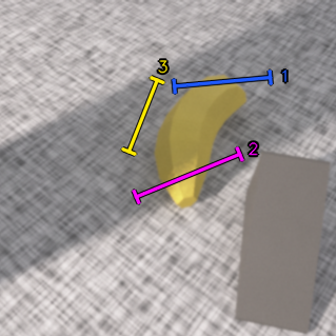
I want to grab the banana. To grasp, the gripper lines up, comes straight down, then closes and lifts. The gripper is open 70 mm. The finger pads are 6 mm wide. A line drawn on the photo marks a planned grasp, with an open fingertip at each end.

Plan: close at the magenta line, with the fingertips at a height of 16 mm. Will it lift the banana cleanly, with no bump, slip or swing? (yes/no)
no
